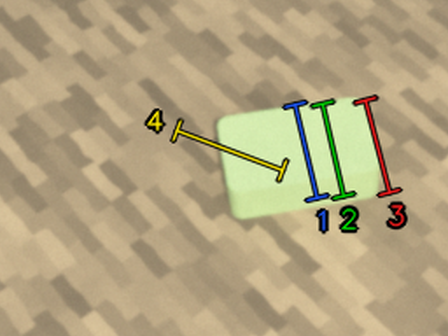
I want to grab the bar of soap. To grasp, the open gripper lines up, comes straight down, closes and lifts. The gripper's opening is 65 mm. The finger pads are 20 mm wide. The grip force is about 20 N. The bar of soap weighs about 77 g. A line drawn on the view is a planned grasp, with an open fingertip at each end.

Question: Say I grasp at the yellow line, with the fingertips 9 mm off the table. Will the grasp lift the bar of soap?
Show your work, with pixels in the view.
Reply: Open fingertips: [177, 130] and [282, 170]
Way in: a finger hits the bar of soap at [279, 168].
Answer: No.
